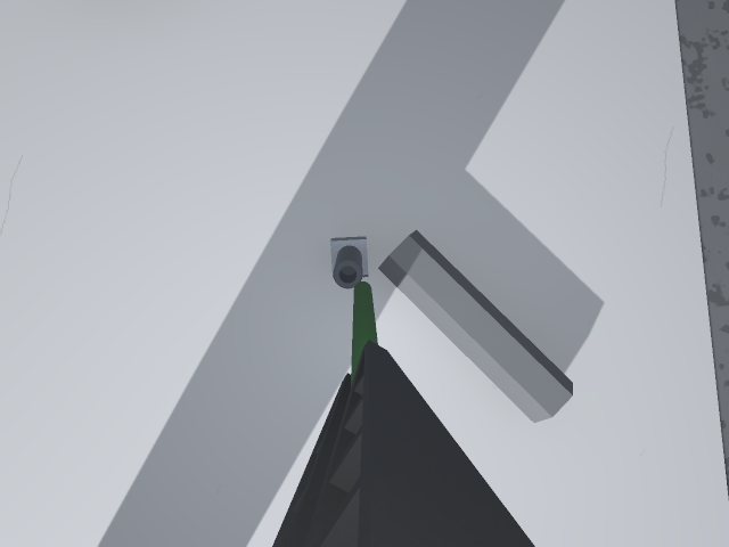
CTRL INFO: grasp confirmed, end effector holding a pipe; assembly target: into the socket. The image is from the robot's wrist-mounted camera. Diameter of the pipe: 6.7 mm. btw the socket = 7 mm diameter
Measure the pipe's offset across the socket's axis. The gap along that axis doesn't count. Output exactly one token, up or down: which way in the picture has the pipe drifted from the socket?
down
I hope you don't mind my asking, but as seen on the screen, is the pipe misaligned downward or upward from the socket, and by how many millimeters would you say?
Downward, 4 mm
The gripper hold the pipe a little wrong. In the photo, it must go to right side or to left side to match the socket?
Left side
